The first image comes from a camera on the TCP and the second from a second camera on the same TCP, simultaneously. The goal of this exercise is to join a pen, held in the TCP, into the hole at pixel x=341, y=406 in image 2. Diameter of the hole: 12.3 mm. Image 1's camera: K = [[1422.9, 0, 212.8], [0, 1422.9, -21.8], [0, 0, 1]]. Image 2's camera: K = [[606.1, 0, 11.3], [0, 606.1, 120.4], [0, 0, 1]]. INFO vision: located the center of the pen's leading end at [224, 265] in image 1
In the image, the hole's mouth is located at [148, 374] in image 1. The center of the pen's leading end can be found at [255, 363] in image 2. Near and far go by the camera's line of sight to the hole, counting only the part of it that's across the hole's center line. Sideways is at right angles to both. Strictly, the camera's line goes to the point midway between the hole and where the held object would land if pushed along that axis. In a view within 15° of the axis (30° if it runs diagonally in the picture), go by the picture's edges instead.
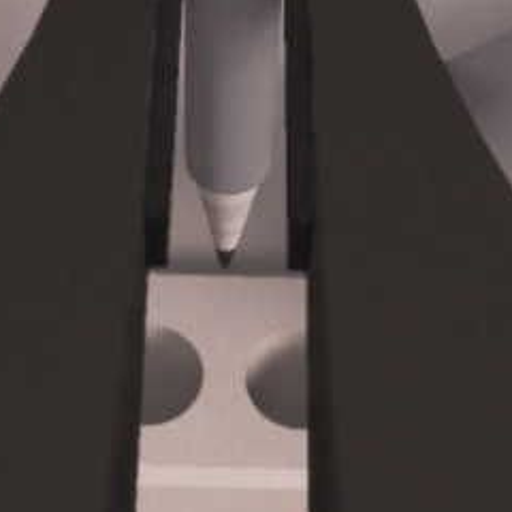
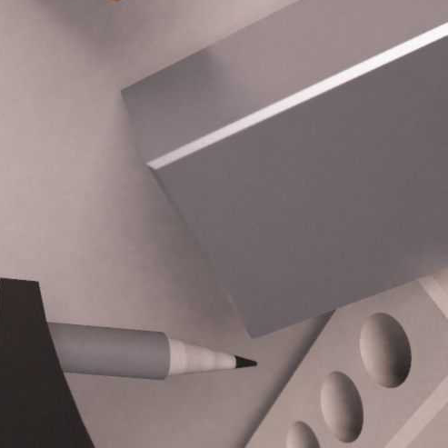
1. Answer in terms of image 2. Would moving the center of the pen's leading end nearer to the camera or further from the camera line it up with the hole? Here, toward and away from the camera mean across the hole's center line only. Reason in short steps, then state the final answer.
Image 2: leading end at [255, 363], hole at [341, 406]
Image 1: leading end at [224, 265], hole at [148, 374]
Let g be the gap along the axis, d the offset away from image 2's camera, and s the offset downward in image 2
s ≈ -6.1 mm
In image 2 it looks 12.8 mm out along the axis: 0.82 g + 0.57 d + 0.02 s = 12.8
In image 1 it looks 8.4 mm across the axis (right is positive): -0.74 d - 0.67 s = 8.4
Solving: g = 19.8 mm, d = -5.8 mm
=> further

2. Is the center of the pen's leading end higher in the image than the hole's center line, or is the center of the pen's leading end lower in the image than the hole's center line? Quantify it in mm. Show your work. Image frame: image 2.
Leading end at [255, 363], hole at [341, 406]
Gap along the axis ≈ 19.7 mm
Pushed straight in, it lands at [356, 372]
Its miss has a component of 36.1 px toward the top of the picture
Scale that way ≈ 5.9 px/mm
Offset = 36.1 / 5.9 = 6.1 mm
=> higher, 6.1 mm

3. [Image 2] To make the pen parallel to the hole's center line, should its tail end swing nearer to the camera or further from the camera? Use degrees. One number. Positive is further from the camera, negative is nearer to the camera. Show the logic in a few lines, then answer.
If it were straight, the pen would be seen about 61° from end-on
It's seen about 61° from end-on
Its tail end leans 61 - 61 = 0°
=> 0

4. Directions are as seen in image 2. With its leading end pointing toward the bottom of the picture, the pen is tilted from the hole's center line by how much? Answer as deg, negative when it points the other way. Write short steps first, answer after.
Leading end at [255, 363]
30 mm back along its center line: [94, 350]
If it were straight, that would be at [94, 350]
The difference has a component of 0.1 px toward the top of the picture
At about 6.11 px/mm, that's 0.1 / 6.11 = 0.0 mm
Its tail end leans asin(0.0 / 30) = 0° that way
=> 0
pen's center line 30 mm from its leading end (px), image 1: [230, 73]
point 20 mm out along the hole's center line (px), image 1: [142, 274]
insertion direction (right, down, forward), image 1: [-0.01, 0.70, 0.71]
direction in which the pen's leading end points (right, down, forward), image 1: [-0.01, 0.70, 0.72]
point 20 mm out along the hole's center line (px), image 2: [240, 398]
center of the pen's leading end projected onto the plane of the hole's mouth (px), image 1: [222, 363]
